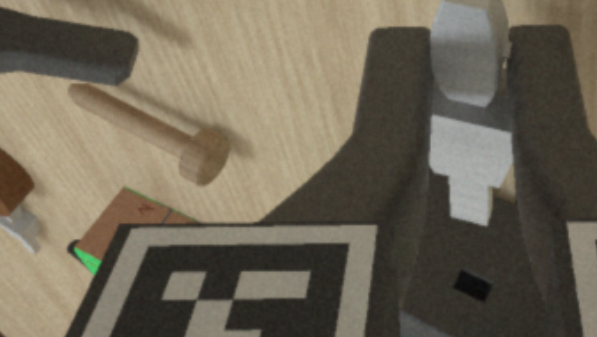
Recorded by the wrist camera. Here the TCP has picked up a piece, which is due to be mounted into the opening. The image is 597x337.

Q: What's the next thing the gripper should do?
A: Turn the piece 11° clockwise, as seen from its tail end. Then slide it straight in.
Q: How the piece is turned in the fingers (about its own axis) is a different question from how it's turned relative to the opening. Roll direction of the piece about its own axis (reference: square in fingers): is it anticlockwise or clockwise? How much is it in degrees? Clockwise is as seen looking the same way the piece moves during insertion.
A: 16° clockwise
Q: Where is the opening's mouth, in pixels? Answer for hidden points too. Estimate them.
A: [472, 284]
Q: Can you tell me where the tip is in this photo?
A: [471, 212]
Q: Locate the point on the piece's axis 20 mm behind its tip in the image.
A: [470, 127]
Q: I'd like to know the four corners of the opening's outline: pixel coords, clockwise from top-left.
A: [461, 268], [492, 283], [484, 301], [452, 286]
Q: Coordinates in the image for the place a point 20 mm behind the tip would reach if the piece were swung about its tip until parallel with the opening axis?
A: [470, 127]
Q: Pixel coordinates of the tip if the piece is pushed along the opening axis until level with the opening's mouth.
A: [472, 284]
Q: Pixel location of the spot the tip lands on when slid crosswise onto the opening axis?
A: [471, 212]
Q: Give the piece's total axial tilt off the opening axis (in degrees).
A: 0
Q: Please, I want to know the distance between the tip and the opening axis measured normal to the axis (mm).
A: 0.1
